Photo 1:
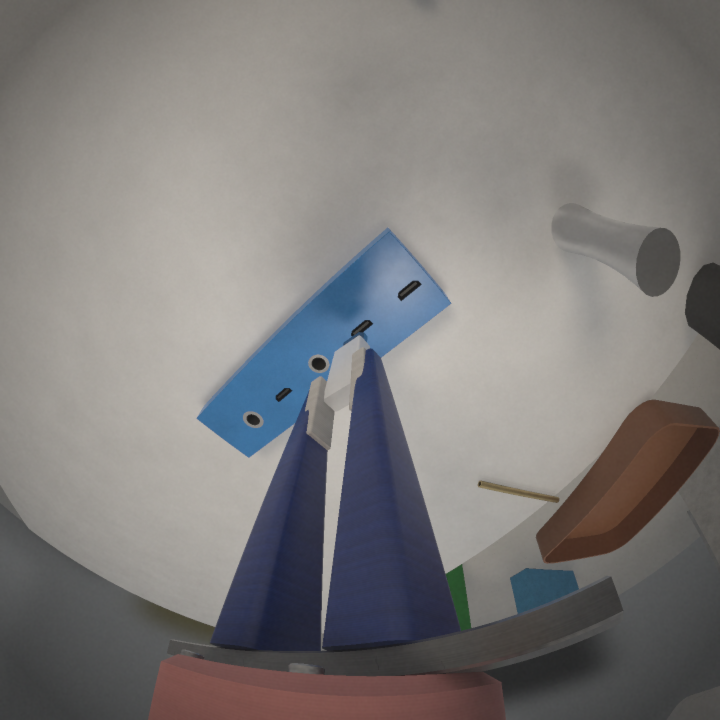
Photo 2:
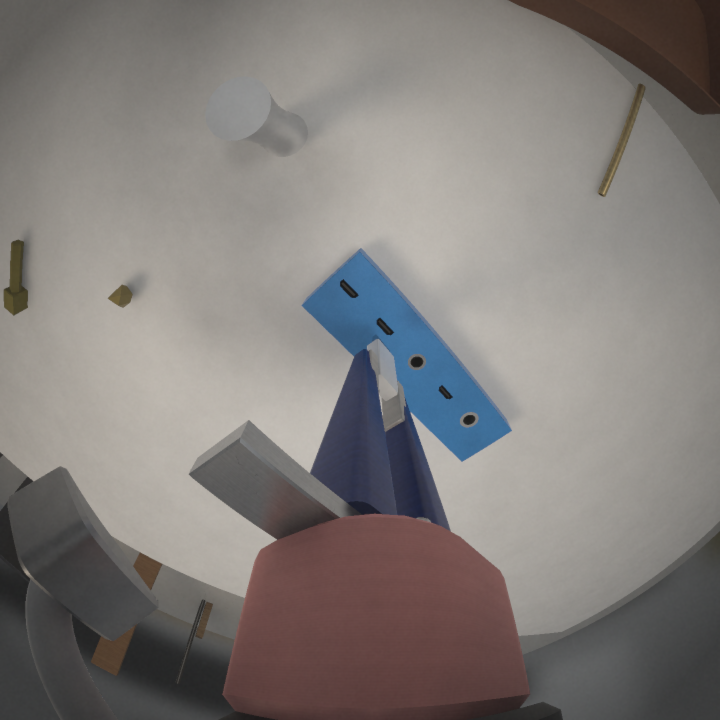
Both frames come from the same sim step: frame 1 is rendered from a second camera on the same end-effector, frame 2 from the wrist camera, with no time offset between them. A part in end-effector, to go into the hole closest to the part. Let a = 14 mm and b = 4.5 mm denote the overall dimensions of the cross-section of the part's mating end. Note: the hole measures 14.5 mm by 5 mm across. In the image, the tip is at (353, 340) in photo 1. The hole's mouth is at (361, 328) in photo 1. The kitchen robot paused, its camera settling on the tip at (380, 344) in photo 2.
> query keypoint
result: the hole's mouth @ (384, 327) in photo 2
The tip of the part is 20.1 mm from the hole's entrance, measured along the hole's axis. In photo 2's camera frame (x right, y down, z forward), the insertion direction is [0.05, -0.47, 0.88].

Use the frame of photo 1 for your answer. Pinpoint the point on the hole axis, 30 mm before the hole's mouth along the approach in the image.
(358, 355)
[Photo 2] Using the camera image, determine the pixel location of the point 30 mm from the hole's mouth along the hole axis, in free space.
(385, 347)
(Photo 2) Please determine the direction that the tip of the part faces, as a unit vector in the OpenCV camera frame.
[0.02, -0.51, 0.86]
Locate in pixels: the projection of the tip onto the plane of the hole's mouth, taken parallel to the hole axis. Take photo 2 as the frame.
(379, 331)
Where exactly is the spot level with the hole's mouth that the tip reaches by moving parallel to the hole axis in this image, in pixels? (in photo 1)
(355, 323)
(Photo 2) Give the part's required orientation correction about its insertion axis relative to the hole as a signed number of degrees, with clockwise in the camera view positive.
-4.5°
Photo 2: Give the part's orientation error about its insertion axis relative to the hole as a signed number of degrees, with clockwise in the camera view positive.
4.5°
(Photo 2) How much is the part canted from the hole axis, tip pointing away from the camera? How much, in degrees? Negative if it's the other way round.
-2.2
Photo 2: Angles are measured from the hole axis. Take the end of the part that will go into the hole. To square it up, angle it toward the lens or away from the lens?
Away from the lens
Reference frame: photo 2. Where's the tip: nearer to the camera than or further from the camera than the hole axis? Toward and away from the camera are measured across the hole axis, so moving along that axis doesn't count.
further
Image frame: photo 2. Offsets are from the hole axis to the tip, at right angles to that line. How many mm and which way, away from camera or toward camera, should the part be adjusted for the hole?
3 mm toward the camera.
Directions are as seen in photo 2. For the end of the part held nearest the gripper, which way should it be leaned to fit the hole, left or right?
left
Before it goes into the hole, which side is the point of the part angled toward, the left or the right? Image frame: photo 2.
It's angled toward the left.
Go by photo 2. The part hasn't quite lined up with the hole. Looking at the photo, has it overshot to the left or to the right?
It has overshot to the left.
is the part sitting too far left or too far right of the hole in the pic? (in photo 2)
too far left
